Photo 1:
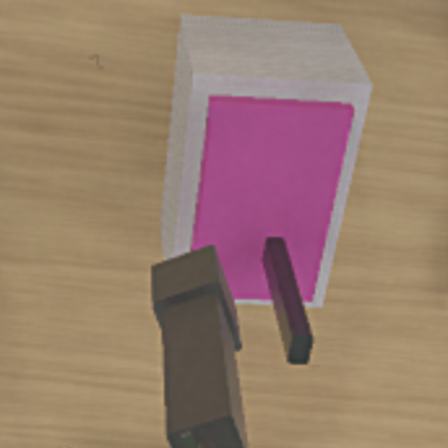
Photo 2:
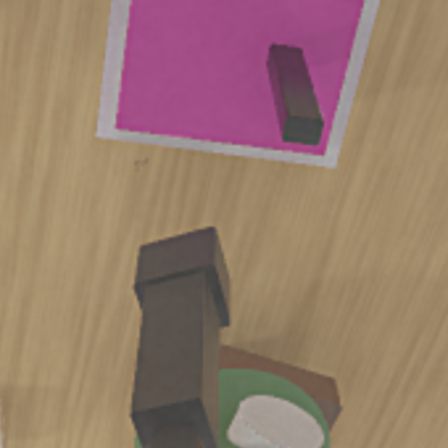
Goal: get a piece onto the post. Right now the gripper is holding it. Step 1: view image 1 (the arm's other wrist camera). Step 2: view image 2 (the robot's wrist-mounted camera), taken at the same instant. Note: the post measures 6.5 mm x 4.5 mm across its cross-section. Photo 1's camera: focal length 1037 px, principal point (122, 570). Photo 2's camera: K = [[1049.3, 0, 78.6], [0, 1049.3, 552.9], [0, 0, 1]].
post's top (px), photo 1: (300, 350)
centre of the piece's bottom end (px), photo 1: (194, 288)
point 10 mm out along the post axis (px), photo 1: (308, 379)
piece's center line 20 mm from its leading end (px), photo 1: (199, 345)
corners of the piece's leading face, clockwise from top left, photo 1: (149, 265), (214, 242), (237, 310), (175, 331)
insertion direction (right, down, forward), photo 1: [-0.03, -0.70, 0.71]
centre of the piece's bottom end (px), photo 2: (185, 265)
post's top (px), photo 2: (302, 130)
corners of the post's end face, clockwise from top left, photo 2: (287, 114), (325, 119), (318, 146), (280, 141)
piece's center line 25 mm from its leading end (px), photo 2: (180, 339)
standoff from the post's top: 6.4 mm
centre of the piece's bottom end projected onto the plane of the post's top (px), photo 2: (184, 249)
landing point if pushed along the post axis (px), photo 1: (191, 270)
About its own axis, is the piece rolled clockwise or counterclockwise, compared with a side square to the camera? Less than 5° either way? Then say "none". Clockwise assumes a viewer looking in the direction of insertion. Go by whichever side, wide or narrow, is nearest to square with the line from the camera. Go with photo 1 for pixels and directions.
counterclockwise
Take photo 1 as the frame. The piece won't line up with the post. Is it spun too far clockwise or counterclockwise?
It's spun 25° too far counterclockwise.
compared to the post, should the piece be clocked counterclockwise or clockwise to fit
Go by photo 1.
clockwise
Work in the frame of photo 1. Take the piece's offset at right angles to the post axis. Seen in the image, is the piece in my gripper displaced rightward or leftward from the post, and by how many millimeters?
Leftward, 17.0 mm
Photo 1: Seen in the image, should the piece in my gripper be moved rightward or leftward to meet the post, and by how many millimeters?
Rightward, 17.0 mm
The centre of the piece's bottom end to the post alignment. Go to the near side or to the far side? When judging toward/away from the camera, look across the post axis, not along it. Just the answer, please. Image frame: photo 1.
far side
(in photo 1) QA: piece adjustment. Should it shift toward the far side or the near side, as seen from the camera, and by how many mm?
Far side, 23.0 mm
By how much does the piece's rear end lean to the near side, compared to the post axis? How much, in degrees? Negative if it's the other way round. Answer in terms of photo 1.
2
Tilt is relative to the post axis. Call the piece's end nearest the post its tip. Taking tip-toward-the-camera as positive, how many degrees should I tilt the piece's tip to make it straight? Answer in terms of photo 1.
2 degrees
